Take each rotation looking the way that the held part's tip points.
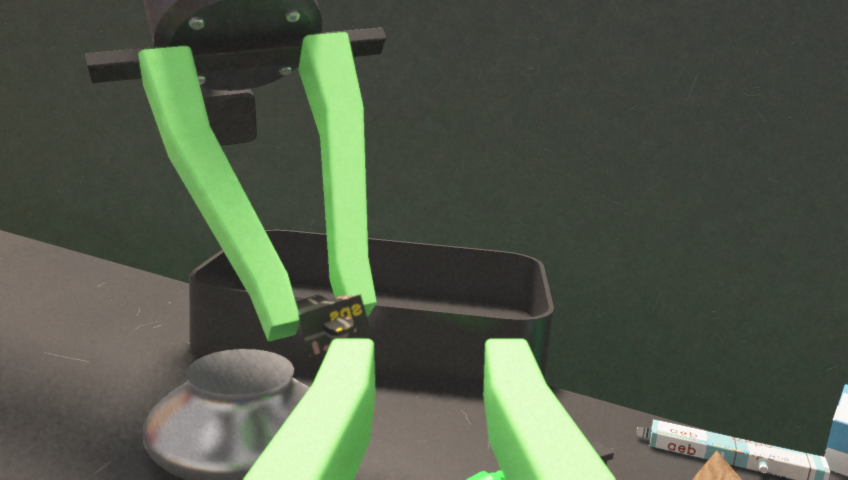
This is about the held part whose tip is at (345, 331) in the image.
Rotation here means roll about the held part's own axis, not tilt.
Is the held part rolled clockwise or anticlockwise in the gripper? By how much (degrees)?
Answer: clockwise, 5 degrees
